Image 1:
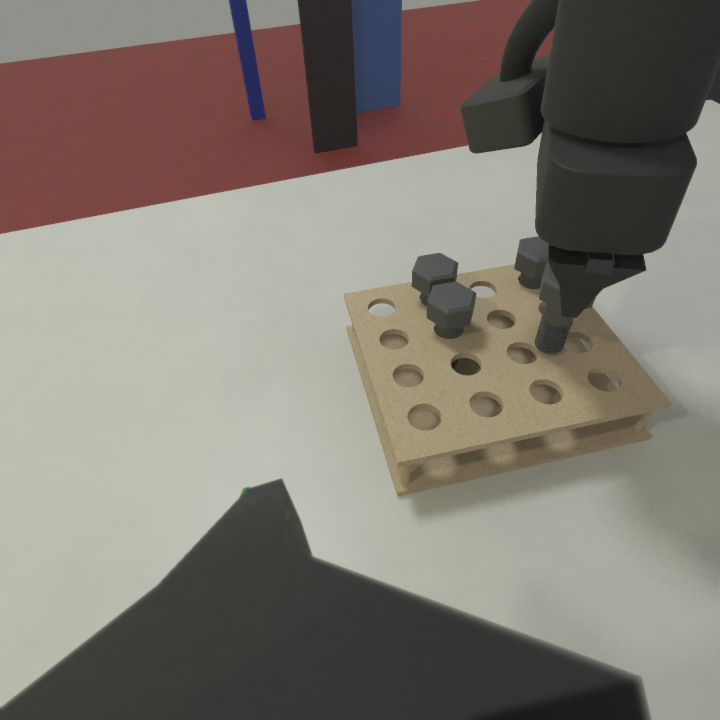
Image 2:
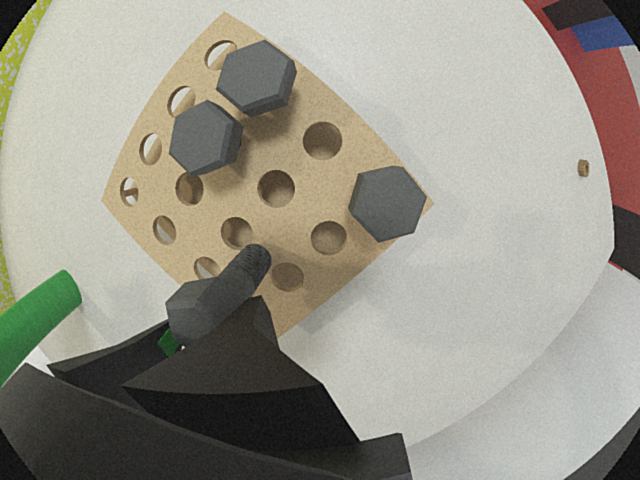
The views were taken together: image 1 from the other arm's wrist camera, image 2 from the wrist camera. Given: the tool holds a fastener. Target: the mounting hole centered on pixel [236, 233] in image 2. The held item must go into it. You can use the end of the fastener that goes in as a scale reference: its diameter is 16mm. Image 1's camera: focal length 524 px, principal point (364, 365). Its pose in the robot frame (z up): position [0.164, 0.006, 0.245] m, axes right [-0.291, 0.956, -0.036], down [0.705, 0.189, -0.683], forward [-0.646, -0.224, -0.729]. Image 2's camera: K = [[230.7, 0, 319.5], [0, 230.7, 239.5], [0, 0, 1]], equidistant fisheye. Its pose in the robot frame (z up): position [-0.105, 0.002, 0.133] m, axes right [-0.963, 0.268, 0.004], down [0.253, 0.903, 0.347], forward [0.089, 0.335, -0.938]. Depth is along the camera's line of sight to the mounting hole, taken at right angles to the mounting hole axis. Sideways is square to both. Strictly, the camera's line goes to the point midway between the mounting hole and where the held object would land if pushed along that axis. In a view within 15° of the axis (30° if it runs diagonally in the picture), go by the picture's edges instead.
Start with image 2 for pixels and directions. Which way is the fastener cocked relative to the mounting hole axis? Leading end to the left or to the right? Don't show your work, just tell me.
Right
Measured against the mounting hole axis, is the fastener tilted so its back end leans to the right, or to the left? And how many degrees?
Left, 6 degrees
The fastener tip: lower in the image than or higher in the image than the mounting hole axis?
Lower
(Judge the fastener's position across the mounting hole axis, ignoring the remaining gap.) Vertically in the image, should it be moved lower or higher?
Higher
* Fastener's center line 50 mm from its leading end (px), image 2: (204, 329)
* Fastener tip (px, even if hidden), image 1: (548, 344)
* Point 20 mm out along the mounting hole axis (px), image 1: (529, 326)
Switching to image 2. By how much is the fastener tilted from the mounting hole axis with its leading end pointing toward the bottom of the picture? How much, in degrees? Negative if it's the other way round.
-2
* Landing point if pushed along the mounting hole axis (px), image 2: (258, 254)
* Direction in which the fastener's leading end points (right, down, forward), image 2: [0.10, -0.37, 0.92]
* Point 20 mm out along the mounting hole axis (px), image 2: (221, 249)
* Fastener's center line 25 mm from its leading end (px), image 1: (558, 313)
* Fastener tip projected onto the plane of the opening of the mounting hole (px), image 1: (547, 348)
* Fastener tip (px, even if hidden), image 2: (256, 257)
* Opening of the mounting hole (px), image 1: (522, 352)
